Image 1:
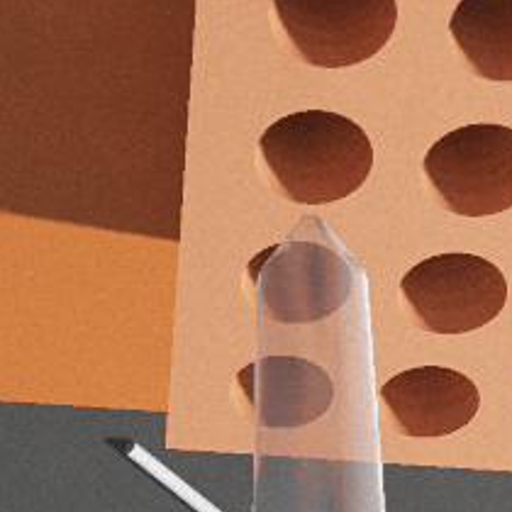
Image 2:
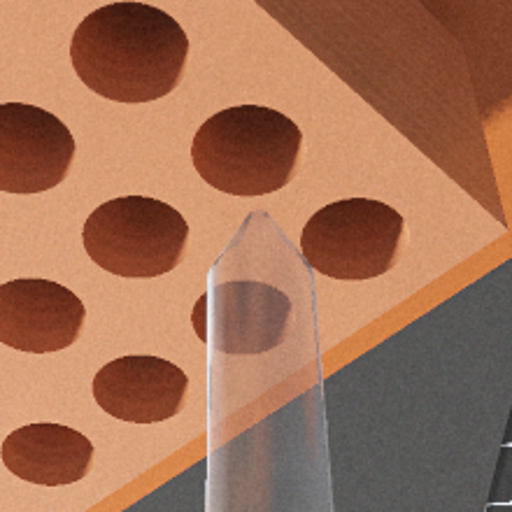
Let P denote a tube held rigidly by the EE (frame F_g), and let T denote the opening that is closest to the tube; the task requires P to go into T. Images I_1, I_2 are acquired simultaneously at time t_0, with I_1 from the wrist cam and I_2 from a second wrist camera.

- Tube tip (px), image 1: (309, 224)
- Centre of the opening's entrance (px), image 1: (313, 158)
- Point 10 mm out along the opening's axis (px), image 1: (315, 208)
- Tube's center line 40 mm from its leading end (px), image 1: (317, 487)
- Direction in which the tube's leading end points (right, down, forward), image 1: [0.00, -0.60, 0.80]
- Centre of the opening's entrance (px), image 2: (248, 151)
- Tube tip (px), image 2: (258, 219)
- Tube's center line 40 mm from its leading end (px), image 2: (268, 478)
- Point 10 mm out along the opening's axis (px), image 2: (249, 200)
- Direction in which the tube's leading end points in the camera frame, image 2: [0.00, -0.63, 0.78]
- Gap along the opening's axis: 13.9 mm
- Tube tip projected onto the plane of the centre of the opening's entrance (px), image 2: (256, 151)
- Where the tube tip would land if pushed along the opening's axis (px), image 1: (308, 153)

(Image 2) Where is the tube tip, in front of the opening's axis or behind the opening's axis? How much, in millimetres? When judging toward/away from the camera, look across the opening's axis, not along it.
0.0 mm

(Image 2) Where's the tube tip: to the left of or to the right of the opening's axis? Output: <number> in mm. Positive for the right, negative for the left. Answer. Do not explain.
1.0

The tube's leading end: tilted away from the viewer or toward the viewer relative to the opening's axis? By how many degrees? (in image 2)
0°

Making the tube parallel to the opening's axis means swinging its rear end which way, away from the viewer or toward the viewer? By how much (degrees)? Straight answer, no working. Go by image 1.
0°

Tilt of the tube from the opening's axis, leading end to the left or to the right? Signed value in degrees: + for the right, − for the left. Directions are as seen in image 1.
0
